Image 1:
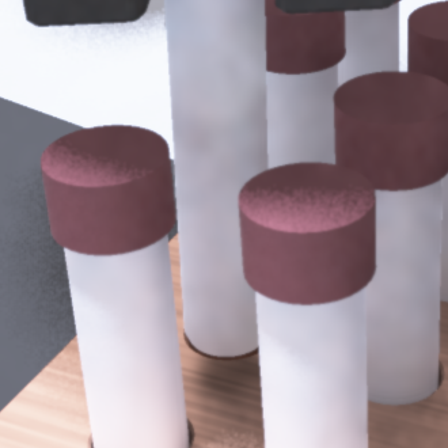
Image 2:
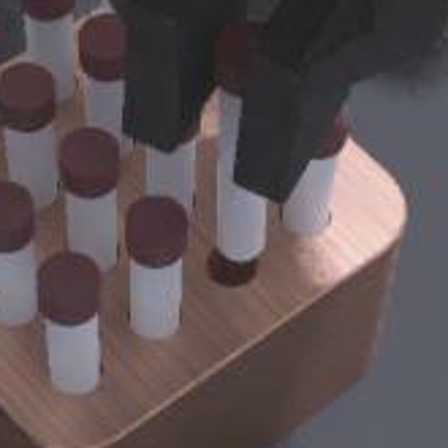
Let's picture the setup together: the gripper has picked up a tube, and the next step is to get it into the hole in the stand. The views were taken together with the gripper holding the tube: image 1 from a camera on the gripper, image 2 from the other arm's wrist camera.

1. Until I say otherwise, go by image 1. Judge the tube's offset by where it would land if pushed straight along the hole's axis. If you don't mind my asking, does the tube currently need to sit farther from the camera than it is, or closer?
farther
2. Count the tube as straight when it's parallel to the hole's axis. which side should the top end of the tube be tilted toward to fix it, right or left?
left
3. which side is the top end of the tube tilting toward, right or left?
right
